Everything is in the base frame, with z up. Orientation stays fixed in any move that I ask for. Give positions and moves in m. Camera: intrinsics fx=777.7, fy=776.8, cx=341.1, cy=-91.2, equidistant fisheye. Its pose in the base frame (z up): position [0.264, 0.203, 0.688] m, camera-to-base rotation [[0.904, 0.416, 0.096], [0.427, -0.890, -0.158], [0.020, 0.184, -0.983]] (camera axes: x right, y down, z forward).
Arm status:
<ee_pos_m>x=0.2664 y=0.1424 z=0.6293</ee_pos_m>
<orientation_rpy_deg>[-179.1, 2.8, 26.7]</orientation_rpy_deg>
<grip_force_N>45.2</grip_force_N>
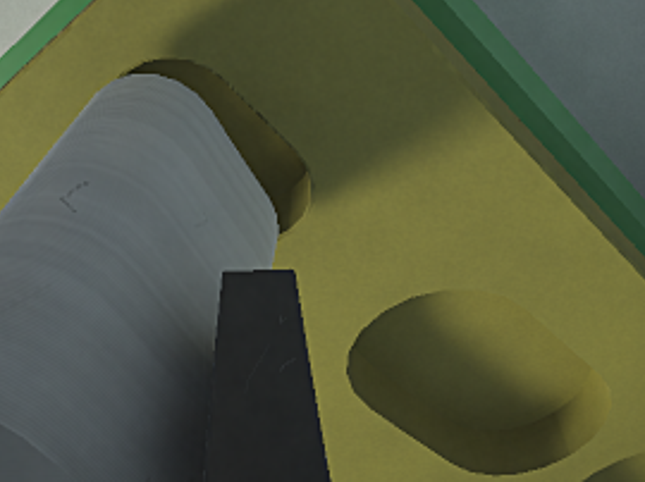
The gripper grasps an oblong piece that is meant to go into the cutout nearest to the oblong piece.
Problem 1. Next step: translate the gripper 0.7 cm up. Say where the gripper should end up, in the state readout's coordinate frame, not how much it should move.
x=0.2664 y=0.1424 z=0.6363
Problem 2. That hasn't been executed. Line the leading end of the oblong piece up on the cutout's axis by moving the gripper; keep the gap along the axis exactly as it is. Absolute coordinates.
x=0.2692 y=0.1431 z=0.6293
